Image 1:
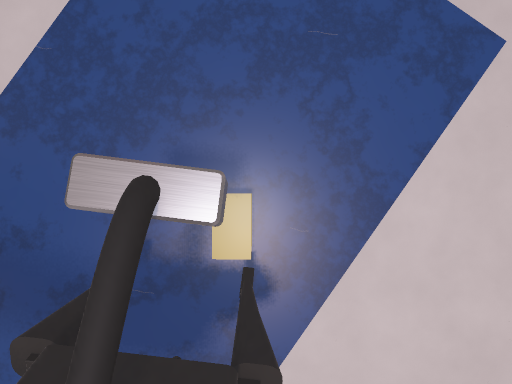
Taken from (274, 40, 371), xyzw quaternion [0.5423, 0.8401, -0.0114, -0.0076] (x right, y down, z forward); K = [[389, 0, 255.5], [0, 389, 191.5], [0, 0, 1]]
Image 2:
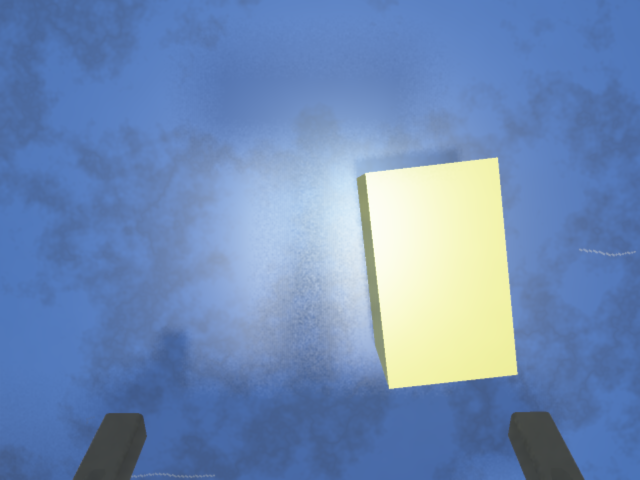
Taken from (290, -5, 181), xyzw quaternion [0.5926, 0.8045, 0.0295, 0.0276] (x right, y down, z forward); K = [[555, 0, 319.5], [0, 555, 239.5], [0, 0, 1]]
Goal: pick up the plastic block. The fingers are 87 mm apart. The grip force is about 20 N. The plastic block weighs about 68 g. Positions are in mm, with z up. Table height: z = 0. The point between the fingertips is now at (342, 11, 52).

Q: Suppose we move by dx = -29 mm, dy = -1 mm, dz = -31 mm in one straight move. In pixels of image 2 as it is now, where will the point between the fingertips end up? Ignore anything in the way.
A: (354, 286)

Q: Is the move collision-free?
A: No

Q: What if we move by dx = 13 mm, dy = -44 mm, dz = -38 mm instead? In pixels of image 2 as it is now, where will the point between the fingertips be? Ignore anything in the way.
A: (179, 370)

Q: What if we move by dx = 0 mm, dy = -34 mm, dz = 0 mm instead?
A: (189, 381)
